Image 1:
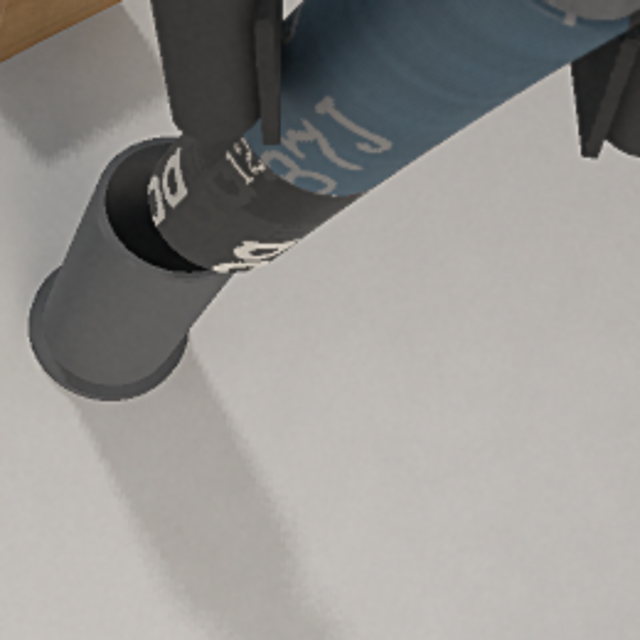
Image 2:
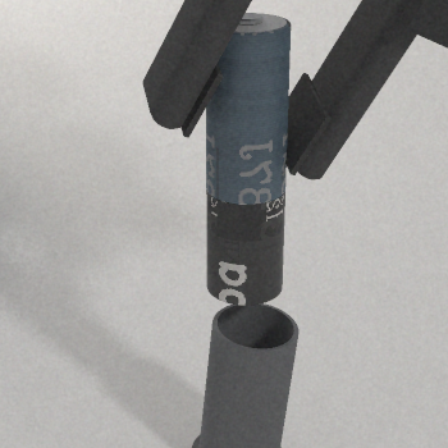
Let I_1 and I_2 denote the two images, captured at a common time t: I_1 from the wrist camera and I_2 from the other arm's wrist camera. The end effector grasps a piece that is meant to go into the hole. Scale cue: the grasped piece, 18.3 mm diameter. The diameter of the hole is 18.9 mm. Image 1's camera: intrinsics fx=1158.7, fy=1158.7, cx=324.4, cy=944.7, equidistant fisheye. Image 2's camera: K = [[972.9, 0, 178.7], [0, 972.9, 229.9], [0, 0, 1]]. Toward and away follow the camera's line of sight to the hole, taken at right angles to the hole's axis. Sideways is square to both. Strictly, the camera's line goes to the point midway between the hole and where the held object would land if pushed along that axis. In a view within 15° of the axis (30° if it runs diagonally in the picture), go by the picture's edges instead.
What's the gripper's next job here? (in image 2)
Tilt the piece's top 5.5 deg right and 2.9 deg closer to the camera, pivoting on its tip. Shift the piece 3.9 mm right and 2.5 mm closer to the camera. Then push it straight in.
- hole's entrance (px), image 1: (180, 206)
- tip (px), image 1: (223, 203)
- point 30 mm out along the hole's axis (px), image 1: (259, 84)
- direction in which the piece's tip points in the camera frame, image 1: [-0.43, -0.22, 0.87]
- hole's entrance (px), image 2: (255, 325)
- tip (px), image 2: (244, 287)
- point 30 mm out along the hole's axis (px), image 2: (269, 218)
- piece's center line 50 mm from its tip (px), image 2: (247, 89)
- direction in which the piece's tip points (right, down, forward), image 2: [0.02, 0.90, 0.44]
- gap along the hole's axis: 8.9 mm
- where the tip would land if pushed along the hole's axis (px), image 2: (240, 317)
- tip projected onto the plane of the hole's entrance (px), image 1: (202, 233)

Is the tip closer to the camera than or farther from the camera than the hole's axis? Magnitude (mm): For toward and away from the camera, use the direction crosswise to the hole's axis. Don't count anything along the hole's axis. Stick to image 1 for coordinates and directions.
closer, 2.0 mm

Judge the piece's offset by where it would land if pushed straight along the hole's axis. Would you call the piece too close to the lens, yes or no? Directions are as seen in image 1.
Yes
